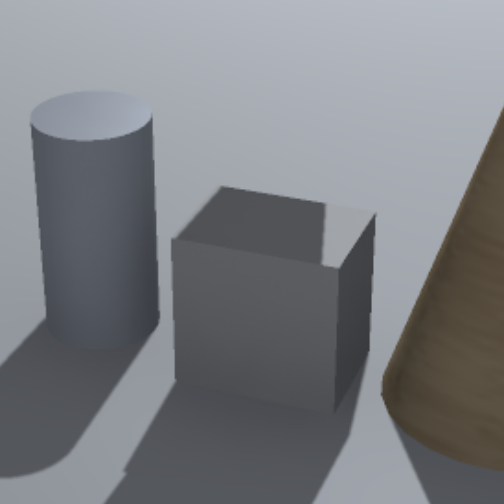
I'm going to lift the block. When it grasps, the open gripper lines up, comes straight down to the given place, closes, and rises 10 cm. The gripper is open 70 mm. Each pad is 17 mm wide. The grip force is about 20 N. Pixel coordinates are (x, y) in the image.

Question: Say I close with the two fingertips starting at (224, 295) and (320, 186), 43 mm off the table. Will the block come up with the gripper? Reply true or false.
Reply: true
